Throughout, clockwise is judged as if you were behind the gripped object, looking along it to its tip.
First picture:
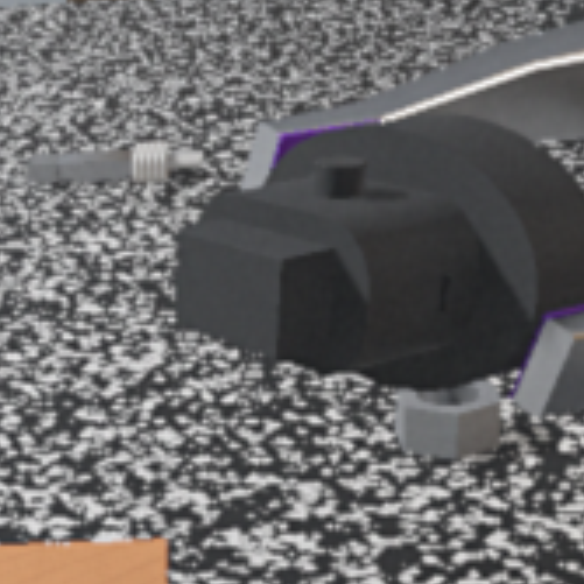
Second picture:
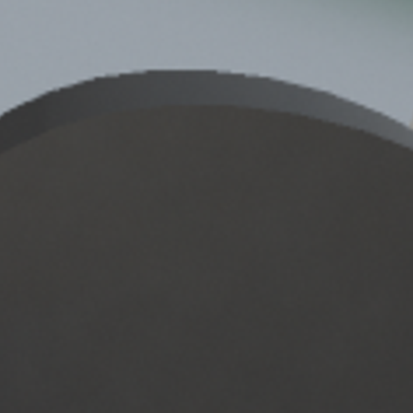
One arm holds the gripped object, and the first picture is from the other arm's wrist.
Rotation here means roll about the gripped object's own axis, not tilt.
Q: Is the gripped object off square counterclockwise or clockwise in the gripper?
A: clockwise
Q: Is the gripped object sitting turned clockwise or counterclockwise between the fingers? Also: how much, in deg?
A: clockwise, 18°
